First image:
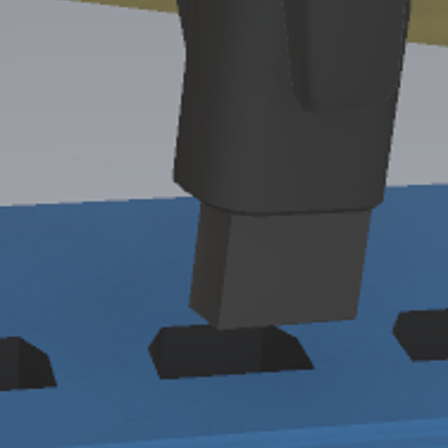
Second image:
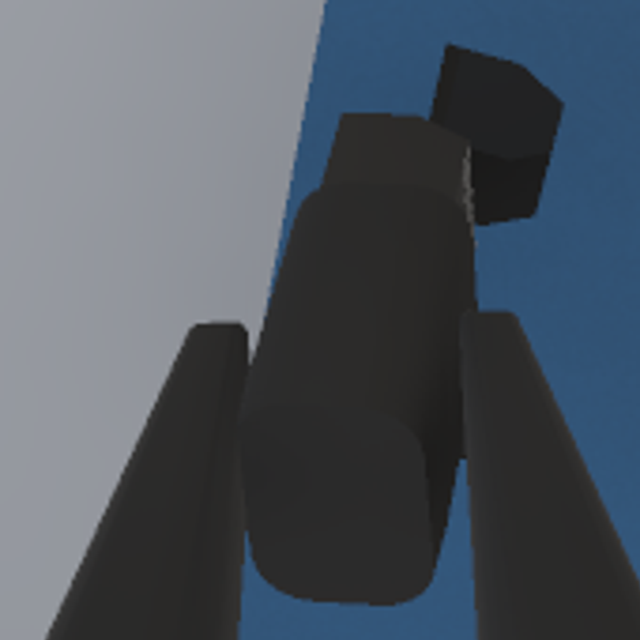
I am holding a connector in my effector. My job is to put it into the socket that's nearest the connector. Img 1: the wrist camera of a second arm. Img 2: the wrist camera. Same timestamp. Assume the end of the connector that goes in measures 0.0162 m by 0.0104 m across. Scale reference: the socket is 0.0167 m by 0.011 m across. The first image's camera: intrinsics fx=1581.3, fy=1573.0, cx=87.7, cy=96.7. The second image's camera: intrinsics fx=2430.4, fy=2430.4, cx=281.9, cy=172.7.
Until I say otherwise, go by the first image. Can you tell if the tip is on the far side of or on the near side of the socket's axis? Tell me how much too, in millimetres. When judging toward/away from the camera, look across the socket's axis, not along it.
near side, 3.9 mm
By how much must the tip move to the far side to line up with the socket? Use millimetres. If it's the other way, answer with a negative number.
3.9
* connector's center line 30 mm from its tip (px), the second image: x=354, y=428
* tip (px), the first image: x=262, y=307
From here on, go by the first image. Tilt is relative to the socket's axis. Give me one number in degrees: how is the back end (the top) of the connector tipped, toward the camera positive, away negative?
-8°
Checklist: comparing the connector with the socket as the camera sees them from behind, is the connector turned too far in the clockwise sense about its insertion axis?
No
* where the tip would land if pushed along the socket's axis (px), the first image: x=257, y=369
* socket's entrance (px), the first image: x=225, y=348
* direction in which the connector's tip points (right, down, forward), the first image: [-0.09, 0.97, 0.23]
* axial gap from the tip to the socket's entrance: 7.4 mm
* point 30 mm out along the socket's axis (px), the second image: x=405, y=329
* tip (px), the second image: x=410, y=191
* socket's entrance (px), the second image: x=488, y=143
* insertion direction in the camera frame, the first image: [-0.02, 0.94, 0.35]
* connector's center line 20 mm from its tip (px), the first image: x=286, y=120
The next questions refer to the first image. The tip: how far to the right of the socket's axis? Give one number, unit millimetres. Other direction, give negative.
3.6
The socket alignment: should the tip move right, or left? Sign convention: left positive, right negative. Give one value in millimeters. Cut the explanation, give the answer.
3.6
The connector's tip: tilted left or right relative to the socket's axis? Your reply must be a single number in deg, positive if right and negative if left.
-3
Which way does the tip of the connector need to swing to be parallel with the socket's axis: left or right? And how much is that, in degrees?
right, 3 degrees
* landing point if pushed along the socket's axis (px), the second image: x=430, y=150
